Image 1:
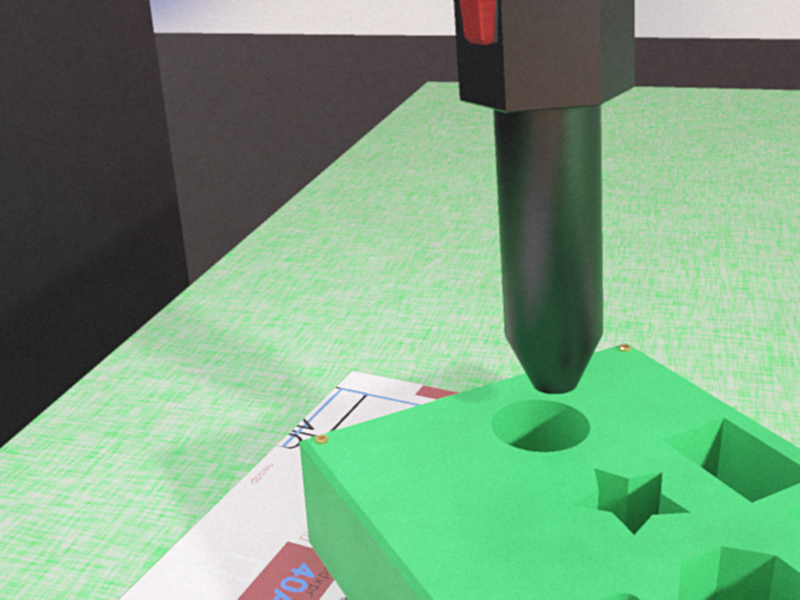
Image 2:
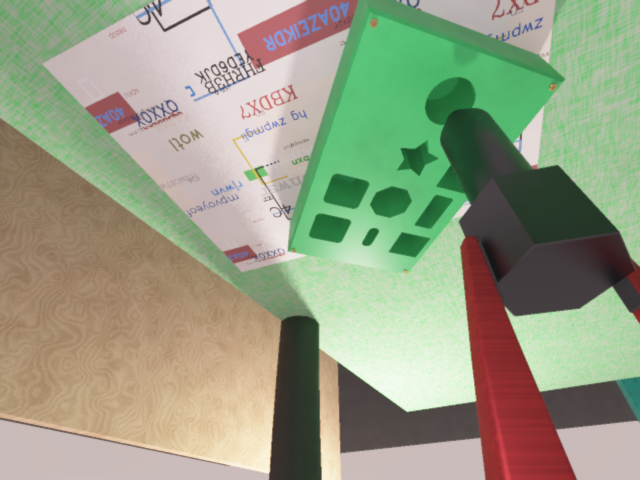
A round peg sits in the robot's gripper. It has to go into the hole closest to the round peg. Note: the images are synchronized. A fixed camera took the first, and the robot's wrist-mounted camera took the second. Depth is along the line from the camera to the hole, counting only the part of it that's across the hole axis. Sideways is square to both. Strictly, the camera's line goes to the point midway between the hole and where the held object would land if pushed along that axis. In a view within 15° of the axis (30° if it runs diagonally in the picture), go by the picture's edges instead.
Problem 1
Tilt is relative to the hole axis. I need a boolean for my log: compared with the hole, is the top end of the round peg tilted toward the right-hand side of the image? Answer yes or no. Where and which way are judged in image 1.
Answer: no
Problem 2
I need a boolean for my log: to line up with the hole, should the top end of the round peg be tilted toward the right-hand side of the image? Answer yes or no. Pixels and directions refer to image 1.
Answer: yes
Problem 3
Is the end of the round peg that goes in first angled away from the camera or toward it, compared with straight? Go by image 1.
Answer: toward
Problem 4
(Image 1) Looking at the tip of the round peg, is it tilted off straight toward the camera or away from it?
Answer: Toward
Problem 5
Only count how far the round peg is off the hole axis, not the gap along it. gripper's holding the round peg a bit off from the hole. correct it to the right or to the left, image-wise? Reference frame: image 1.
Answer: to the left
